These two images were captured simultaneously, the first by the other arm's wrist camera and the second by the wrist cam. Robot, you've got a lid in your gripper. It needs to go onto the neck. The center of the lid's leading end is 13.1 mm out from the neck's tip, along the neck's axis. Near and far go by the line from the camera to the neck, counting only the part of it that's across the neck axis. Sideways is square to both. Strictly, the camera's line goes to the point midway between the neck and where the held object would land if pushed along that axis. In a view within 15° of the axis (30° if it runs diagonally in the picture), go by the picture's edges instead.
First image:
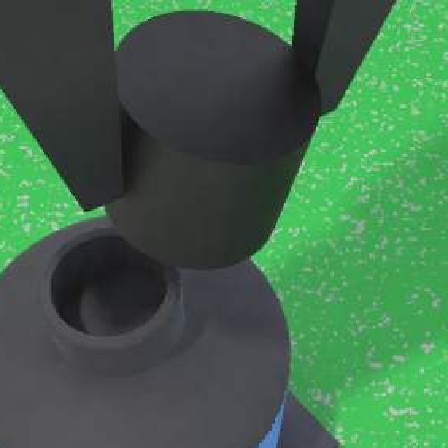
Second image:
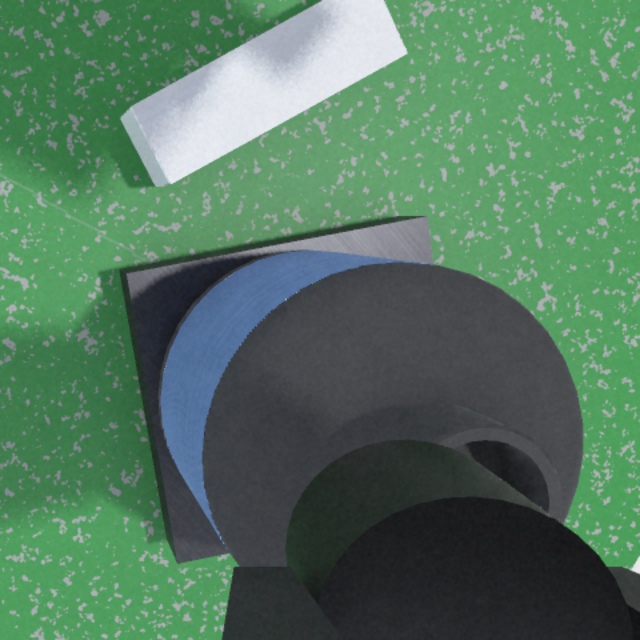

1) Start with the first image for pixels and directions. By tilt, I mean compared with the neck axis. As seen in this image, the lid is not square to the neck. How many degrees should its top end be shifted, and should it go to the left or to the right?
12 degrees, to the left

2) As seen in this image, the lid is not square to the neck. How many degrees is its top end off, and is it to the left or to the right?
12 degrees, to the right

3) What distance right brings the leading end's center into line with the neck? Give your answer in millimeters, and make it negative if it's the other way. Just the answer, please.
-17.0

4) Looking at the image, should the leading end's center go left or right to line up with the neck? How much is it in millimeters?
Left, 17.0 mm

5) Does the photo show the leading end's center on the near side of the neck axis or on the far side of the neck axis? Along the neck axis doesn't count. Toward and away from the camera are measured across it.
Far side
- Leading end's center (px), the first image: (191, 197)
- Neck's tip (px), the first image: (108, 284)
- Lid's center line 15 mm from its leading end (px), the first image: (207, 133)
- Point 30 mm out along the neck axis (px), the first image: (78, 178)
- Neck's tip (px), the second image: (480, 510)
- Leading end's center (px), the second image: (404, 552)
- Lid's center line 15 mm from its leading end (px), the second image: (438, 602)
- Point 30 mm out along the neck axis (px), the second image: (632, 608)
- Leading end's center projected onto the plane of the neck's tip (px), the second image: (361, 515)
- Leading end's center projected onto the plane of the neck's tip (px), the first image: (194, 241)

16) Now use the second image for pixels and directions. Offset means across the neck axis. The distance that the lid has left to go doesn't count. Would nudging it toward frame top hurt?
No

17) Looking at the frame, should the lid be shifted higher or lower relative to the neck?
Higher
